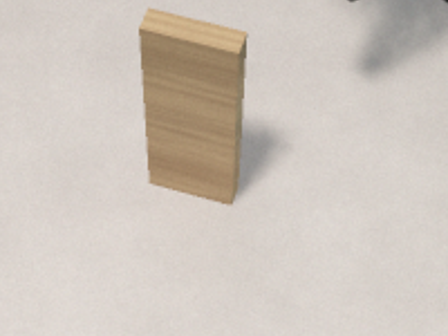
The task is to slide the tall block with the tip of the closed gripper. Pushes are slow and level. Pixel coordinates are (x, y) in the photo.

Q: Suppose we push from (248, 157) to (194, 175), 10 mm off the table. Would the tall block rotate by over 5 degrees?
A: Yes.
